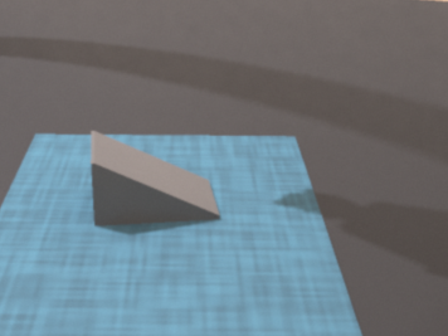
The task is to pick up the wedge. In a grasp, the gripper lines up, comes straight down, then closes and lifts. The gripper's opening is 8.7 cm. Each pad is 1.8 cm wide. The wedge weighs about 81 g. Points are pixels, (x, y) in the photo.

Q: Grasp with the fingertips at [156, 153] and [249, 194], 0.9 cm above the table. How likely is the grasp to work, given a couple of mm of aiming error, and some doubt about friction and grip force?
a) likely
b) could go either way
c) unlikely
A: c
